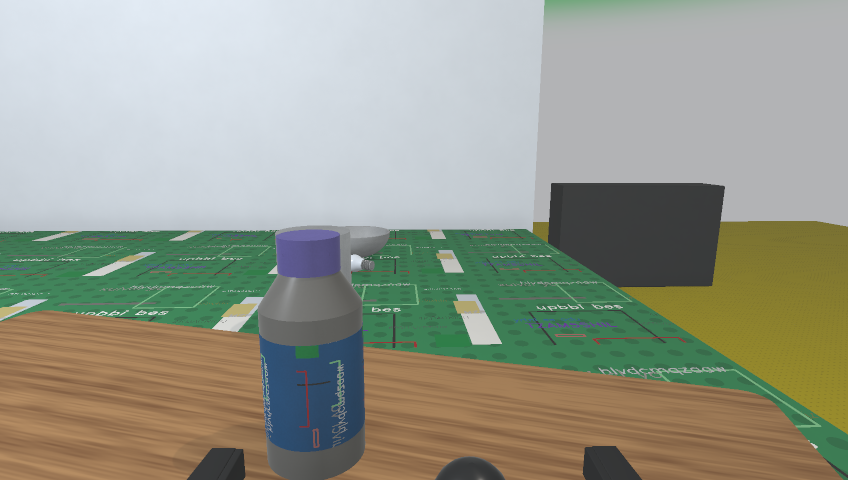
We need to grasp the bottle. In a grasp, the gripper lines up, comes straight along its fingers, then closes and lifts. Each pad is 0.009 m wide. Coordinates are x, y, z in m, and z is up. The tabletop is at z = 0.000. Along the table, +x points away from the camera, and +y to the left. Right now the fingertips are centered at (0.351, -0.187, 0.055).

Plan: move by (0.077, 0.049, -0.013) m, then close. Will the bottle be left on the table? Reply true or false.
false

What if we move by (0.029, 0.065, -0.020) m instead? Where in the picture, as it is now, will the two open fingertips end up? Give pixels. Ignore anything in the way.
(99, 458) and (376, 456)

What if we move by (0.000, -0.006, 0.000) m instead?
(265, 462) and (603, 460)

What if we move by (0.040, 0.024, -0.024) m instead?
(225, 448) and (484, 447)

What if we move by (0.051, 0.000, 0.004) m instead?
(292, 370) and (542, 370)

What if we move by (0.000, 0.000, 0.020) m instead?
(240, 401) and (587, 400)

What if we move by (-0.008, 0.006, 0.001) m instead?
(211, 477) and (570, 474)
